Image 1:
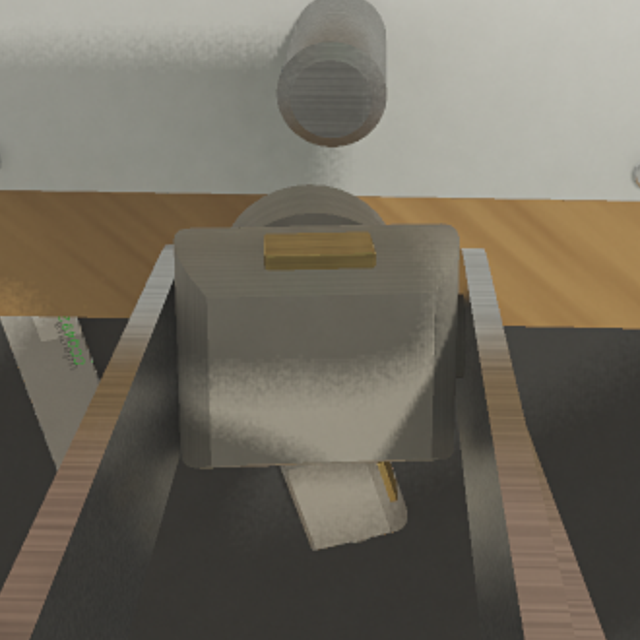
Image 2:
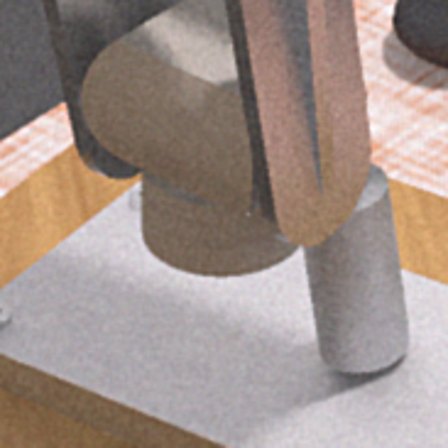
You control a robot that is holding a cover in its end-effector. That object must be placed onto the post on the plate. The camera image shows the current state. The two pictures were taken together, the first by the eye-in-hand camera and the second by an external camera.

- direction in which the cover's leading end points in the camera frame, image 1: [-0.08, -0.23, 0.97]
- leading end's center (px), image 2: [224, 229]
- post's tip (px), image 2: [339, 176]
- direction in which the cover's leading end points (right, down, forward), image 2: [-0.10, 0.87, 0.47]
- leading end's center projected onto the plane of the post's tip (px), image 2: [228, 251]
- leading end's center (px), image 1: [308, 271]
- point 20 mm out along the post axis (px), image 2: [322, 70]
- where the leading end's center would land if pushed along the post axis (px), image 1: [310, 257]
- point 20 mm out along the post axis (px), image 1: [323, 150]

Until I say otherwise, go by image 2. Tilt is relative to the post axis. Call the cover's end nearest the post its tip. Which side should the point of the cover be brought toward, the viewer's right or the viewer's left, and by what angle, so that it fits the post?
The viewer's right, 8°

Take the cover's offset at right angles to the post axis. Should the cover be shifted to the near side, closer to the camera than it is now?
No
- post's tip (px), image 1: [331, 99]
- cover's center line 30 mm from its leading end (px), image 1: [320, 366]

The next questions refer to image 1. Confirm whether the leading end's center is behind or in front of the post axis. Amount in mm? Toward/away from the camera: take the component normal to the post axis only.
behind, 23.2 mm

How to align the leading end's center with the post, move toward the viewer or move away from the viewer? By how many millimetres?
toward, 23.2 mm

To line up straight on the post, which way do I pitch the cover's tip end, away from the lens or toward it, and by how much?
Toward the lens, 6°
